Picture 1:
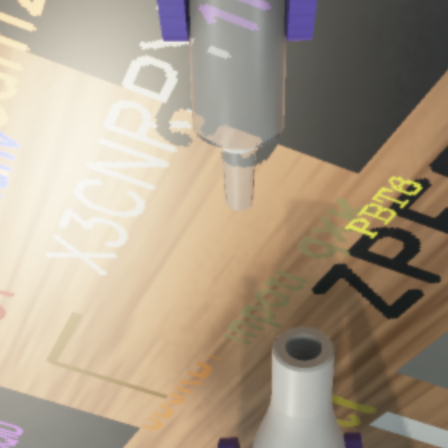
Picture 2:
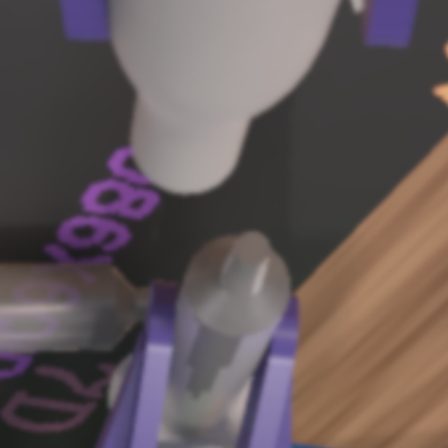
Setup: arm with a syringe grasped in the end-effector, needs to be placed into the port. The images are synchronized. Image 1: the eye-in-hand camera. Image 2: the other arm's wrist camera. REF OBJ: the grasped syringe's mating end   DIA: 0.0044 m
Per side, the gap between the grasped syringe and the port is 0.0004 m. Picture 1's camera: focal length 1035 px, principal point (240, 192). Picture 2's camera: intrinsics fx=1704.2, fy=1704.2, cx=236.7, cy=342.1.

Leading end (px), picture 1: (239, 202)
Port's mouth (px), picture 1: (303, 346)
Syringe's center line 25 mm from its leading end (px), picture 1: (237, 31)
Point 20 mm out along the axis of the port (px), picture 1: (308, 241)
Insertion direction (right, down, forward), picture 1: [0.01, 0.79, 0.61]
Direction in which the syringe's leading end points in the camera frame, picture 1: [0.01, 0.79, 0.61]
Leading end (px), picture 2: (252, 248)
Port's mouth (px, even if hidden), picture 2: (184, 143)
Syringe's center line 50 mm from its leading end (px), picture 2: (203, 373)
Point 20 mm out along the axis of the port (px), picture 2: (166, 223)
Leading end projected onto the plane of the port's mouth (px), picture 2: (292, 149)
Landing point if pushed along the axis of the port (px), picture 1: (240, 344)
